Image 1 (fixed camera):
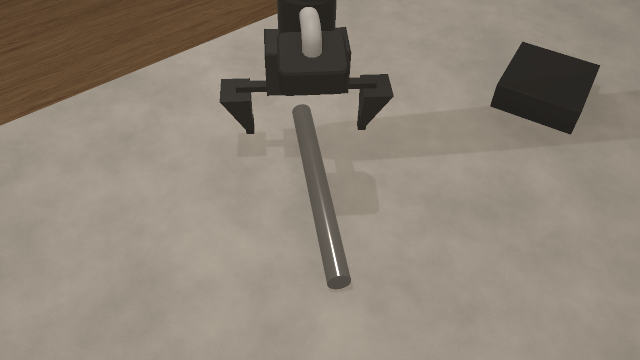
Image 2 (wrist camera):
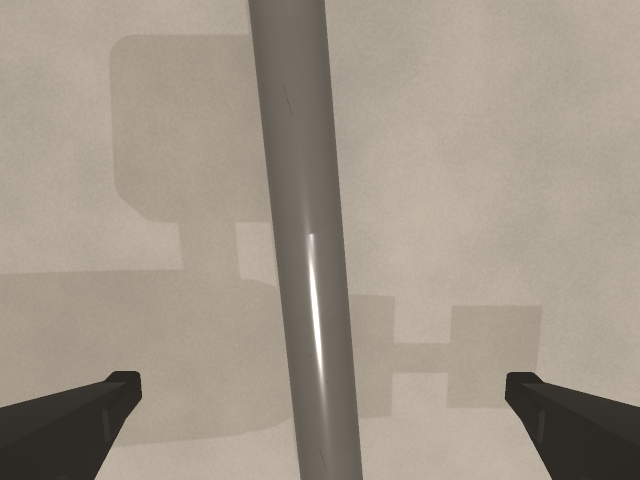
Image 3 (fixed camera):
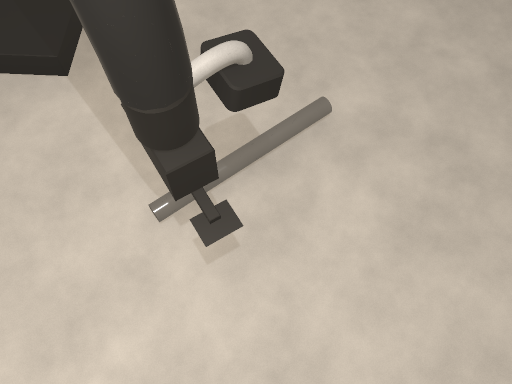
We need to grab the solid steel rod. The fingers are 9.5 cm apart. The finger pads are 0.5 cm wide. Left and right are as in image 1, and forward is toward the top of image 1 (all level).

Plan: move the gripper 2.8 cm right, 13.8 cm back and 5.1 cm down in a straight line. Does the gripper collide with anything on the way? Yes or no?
Yes
